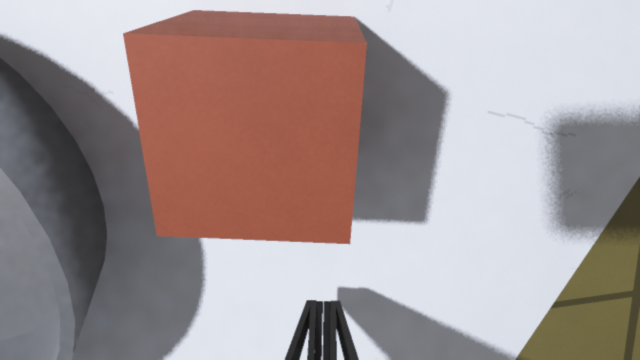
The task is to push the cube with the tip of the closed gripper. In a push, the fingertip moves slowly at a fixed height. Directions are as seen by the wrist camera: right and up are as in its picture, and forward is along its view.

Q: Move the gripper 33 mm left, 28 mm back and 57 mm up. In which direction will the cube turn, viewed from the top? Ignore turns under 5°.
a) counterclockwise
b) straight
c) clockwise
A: c
